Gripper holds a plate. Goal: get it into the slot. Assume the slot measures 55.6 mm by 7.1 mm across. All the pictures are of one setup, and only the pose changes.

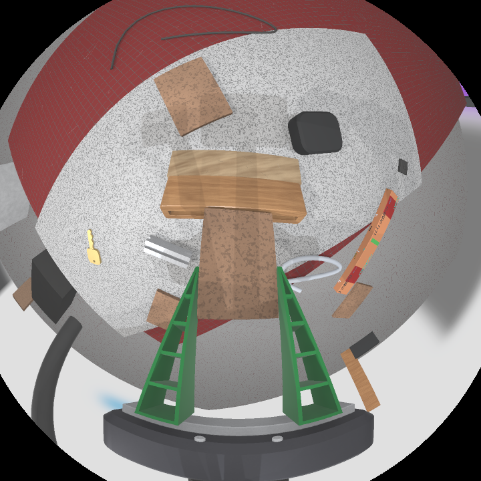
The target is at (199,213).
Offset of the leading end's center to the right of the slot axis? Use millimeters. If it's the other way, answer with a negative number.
32.4

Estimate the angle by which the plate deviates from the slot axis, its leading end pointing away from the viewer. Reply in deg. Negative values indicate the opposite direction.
0

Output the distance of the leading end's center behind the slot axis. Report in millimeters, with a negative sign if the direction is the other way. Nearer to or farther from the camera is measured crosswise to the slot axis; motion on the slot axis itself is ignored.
-10.5

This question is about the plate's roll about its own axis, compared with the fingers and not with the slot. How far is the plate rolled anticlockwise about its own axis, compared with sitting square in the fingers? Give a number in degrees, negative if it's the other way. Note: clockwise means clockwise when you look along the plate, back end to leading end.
-9

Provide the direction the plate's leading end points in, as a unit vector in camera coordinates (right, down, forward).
[0.00, -0.93, 0.38]

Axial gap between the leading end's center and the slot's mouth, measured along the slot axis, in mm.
2.7 mm

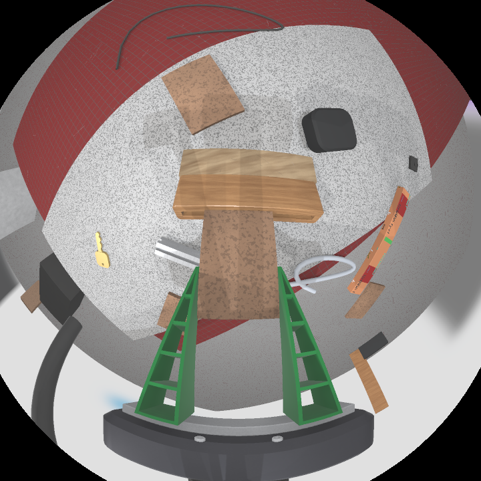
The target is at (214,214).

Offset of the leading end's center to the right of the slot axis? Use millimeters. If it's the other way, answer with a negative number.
19.8

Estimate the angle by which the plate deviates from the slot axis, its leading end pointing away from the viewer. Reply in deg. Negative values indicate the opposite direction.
0

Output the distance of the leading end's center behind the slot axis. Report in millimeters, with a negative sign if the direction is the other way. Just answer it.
-4.4

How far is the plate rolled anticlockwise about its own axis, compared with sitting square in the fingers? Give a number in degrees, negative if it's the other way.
-2

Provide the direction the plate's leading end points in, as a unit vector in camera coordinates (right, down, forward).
[0.00, -0.93, 0.38]

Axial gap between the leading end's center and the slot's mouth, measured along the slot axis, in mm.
0.1 mm

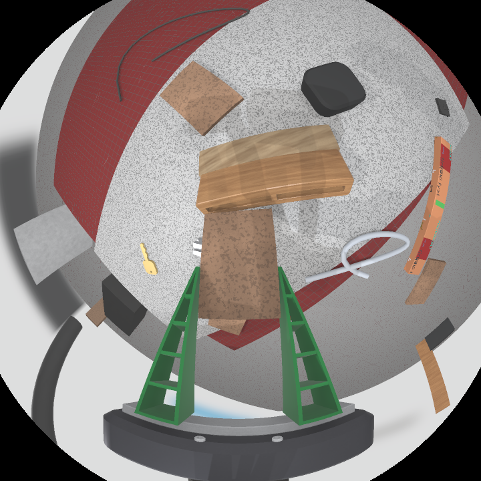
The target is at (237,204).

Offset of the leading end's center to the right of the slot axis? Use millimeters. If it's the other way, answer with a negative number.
0.5

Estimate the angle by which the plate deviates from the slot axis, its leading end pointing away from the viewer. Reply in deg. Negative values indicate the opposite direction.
1

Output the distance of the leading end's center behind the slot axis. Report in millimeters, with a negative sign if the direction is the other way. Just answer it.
3.3

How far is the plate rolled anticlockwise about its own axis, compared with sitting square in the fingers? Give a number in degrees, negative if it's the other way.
8

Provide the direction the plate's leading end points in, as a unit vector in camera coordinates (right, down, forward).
[-0.01, -0.92, 0.39]

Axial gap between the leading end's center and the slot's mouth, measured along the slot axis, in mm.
6.1 mm

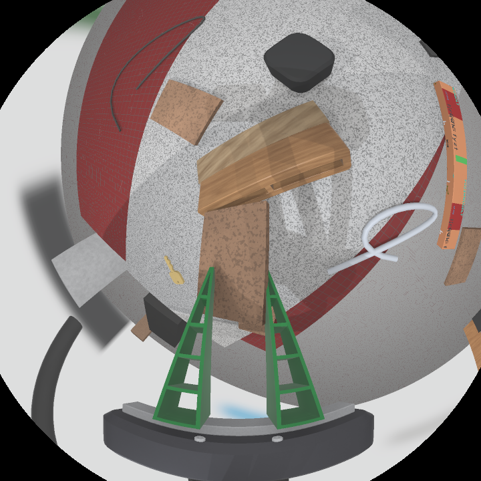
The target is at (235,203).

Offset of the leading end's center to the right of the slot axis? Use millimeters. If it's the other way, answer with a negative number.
-1.4

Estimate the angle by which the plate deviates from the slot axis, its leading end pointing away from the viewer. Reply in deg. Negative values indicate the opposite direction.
-11

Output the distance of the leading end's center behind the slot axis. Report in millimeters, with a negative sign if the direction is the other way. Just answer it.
-4.1

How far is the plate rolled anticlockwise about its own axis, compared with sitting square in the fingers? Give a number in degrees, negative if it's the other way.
30

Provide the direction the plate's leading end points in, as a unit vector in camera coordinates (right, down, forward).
[0.05, -0.97, 0.22]

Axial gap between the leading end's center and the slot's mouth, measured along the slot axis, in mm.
7.3 mm

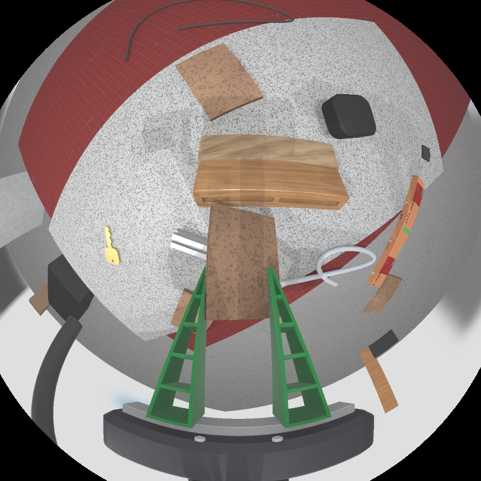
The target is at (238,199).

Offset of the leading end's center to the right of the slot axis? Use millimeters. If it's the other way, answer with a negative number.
4.8

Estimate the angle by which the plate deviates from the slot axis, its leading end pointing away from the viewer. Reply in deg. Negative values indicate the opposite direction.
0

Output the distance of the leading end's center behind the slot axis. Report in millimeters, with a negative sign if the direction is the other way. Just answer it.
10.2

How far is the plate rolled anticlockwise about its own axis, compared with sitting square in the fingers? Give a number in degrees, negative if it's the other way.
-23

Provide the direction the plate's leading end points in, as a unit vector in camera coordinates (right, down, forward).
[0.00, -0.93, 0.38]

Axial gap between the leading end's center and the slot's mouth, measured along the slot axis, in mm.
5.2 mm

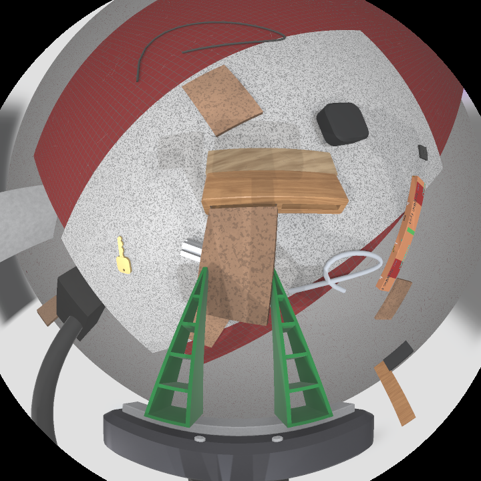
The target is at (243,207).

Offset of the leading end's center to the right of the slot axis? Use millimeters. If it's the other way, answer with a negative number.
-1.0

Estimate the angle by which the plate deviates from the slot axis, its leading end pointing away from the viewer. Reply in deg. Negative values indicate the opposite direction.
-15

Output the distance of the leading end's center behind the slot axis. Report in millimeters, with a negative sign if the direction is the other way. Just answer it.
-7.1

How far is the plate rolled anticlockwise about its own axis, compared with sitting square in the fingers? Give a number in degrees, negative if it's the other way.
19

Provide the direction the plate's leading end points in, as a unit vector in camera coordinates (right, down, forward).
[0.12, -0.96, 0.24]

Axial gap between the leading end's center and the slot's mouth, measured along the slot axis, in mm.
7.8 mm
